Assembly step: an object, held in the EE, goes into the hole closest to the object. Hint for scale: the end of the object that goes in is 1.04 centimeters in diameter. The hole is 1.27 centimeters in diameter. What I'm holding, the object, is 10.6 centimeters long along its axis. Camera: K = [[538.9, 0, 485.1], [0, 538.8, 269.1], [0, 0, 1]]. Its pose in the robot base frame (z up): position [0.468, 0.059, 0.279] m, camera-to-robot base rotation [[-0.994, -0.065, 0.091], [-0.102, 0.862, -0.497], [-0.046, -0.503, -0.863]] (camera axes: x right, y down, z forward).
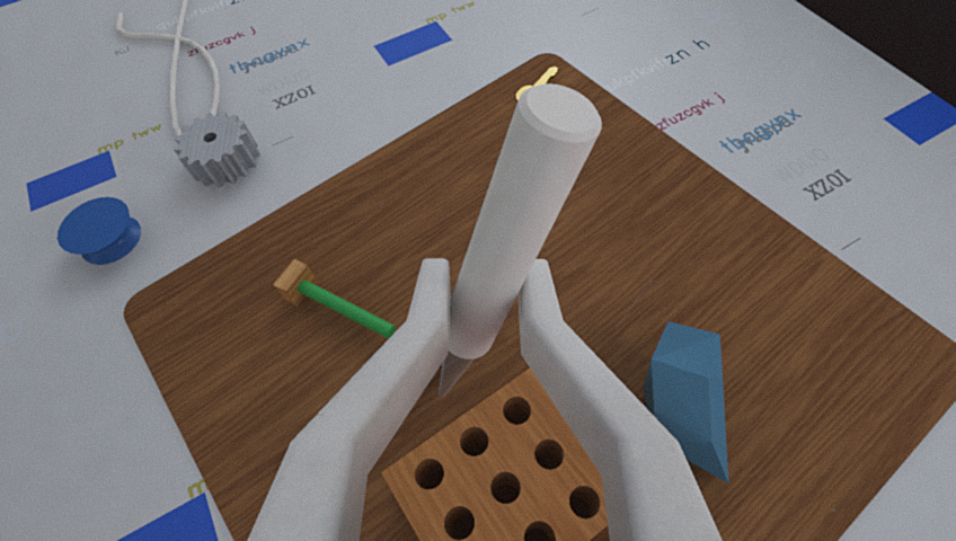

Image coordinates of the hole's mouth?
[474, 441]
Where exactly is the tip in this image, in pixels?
[441, 394]
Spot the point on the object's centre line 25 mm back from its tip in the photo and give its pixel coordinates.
[457, 356]
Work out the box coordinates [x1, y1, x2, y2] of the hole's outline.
[459, 426, 488, 456]
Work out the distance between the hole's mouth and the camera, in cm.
24.8 cm
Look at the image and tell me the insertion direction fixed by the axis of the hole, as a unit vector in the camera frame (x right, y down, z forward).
[0.05, 0.50, 0.86]
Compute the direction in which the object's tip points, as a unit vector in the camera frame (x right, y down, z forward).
[-0.23, 0.59, 0.77]
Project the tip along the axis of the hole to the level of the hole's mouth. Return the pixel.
[463, 451]
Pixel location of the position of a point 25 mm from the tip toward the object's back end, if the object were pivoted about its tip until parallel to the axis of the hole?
[430, 365]
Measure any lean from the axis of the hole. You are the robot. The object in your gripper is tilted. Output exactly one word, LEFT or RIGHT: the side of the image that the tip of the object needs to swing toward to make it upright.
RIGHT
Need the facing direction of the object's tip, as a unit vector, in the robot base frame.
[0.27, 0.15, -0.95]
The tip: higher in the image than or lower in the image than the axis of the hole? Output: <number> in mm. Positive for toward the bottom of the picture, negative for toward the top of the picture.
4
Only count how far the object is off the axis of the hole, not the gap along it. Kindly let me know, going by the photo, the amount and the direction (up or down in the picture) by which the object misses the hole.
Down, 4 mm
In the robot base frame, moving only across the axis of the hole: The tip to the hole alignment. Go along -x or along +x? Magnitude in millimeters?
-x, 4 mm
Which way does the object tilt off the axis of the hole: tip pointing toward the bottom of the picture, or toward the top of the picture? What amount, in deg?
down, 7°
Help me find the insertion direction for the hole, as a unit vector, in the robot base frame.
[0.00, 0.00, -1.00]
